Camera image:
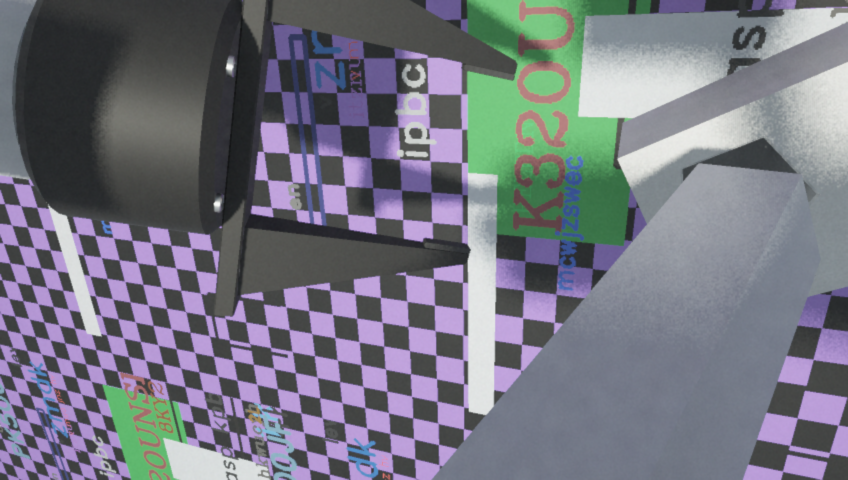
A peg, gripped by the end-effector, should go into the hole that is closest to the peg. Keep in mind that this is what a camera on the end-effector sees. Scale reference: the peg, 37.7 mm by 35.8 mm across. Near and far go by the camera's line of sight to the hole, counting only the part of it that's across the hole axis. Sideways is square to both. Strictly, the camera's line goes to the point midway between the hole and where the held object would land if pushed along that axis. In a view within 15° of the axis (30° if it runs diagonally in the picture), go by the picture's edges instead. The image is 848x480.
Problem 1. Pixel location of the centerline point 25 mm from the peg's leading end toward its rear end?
(714, 267)
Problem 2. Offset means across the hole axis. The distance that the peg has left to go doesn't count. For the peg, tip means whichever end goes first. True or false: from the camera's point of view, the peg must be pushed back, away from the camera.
True
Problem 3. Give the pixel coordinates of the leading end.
(741, 222)
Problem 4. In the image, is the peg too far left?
Yes
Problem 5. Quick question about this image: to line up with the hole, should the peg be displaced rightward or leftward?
It should be displaced rightward.
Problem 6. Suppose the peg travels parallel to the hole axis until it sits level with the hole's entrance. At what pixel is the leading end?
(726, 190)
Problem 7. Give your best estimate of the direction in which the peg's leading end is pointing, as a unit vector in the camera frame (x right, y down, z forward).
[0.62, -0.45, 0.64]
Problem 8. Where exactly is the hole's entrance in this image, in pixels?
(741, 200)
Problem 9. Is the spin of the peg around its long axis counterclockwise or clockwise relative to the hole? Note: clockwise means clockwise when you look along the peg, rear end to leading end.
clockwise
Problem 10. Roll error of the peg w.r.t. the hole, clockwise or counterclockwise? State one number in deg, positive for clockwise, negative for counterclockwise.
+25
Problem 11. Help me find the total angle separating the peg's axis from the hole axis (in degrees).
22
